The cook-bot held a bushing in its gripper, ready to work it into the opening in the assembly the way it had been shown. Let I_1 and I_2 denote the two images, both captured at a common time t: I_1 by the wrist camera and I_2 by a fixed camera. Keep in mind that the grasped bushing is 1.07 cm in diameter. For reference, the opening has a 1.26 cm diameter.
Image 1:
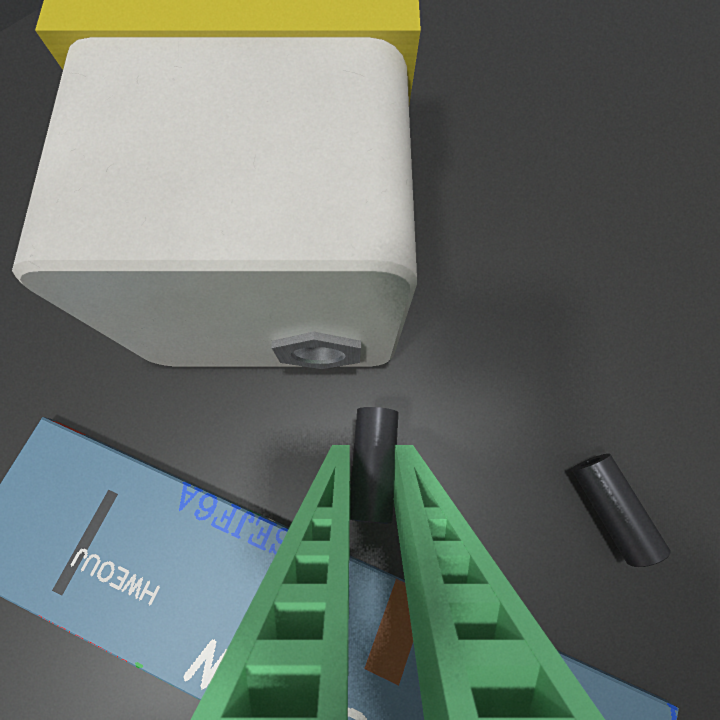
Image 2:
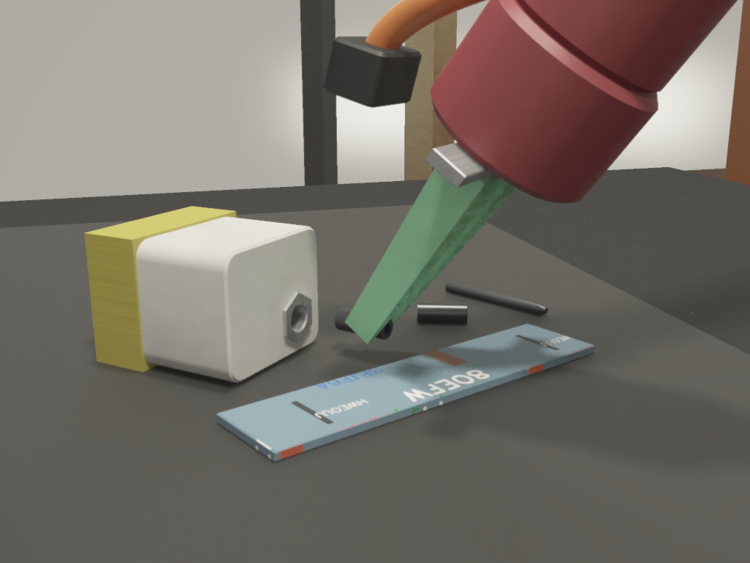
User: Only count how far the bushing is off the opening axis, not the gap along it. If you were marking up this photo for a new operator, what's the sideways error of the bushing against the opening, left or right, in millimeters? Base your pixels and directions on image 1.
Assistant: Right, 15.4 mm
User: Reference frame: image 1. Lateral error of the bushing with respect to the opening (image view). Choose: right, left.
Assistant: Right
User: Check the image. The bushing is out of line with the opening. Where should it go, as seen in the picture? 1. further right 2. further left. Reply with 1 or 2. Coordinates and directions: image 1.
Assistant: 2
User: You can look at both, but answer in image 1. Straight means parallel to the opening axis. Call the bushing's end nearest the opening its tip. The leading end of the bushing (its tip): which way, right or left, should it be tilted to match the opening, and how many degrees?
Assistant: Left, 5°
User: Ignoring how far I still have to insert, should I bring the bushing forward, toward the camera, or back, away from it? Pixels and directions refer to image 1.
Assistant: I should bring it forward.
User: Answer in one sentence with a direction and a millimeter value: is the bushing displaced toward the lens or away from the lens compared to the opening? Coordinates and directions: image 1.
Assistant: It is displaced 2.7 mm away from the lens.
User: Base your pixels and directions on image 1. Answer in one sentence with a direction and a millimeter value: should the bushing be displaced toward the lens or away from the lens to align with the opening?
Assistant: It should be displaced 2.7 mm toward the lens.
